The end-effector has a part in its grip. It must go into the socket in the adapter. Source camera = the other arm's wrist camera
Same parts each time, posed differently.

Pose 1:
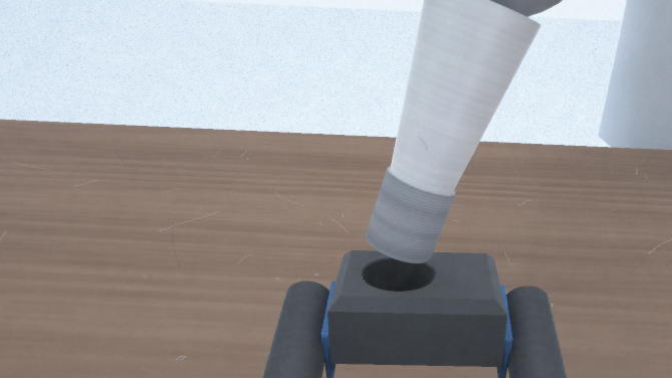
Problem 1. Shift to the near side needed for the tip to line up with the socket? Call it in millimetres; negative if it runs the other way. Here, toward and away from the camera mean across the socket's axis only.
0.0
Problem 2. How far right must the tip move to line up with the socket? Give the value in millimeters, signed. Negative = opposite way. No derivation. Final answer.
+0.2
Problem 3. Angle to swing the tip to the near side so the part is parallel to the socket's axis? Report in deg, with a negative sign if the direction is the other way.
-3
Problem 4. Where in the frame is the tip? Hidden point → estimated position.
[397, 247]
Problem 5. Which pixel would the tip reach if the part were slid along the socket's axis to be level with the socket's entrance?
[397, 273]
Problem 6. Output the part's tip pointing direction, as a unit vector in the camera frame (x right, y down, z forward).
[-0.34, 0.86, 0.39]
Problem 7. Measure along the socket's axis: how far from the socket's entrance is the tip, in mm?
6.5 mm

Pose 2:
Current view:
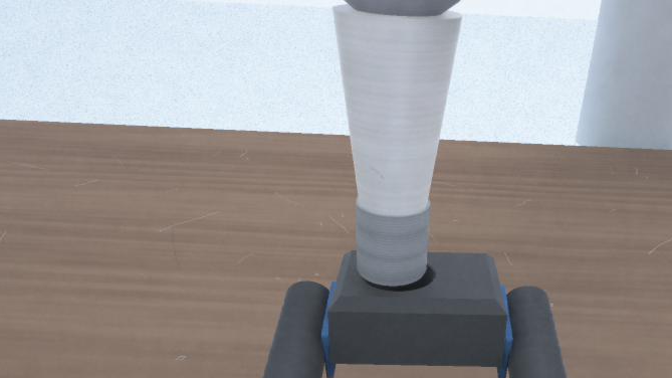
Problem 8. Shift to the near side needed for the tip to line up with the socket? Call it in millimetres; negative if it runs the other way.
-2.9
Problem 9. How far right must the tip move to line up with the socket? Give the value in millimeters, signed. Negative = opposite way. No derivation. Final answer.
+1.6
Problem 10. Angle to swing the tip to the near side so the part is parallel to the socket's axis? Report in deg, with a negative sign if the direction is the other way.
+2
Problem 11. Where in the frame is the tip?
[391, 268]
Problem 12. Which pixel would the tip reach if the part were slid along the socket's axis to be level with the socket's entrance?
[391, 278]
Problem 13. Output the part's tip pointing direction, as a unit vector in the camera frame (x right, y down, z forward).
[-0.06, 0.85, 0.52]
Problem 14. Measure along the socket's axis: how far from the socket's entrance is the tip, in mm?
2.5 mm

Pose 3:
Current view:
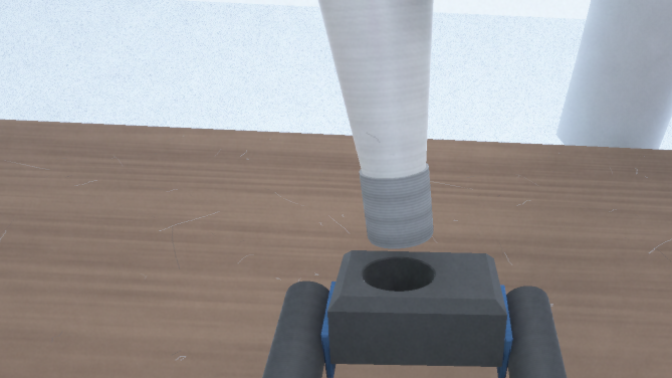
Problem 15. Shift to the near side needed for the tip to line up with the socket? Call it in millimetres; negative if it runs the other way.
+6.6
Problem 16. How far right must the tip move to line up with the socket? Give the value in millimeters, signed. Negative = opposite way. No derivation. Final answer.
-0.5
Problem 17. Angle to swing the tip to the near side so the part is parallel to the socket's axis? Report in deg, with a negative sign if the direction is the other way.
-2
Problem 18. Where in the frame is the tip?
[400, 236]
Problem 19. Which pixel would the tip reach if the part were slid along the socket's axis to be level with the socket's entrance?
[400, 260]
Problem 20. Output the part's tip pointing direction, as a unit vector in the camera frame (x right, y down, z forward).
[0.07, 0.89, 0.46]
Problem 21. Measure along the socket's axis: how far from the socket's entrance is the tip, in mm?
6.4 mm
